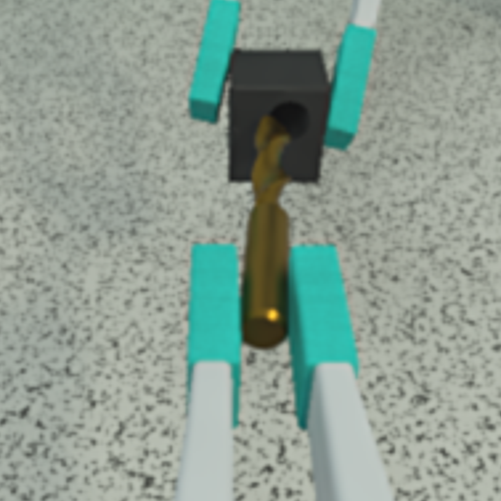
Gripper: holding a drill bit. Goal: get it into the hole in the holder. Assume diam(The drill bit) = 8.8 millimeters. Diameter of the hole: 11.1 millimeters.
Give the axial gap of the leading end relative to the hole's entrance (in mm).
4.1 mm

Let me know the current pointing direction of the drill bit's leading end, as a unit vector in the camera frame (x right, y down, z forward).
[0.08, -0.58, 0.81]

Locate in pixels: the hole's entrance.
(288, 121)

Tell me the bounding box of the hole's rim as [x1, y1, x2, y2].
[267, 101, 310, 140]

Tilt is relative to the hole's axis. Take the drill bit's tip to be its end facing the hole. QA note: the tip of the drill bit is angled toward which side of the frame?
Right

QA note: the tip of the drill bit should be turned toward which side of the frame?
Left

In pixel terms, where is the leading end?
(274, 128)

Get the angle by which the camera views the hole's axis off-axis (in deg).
28.2°

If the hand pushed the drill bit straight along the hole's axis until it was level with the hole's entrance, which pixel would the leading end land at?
(273, 120)

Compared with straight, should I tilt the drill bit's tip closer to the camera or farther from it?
Closer to the camera.
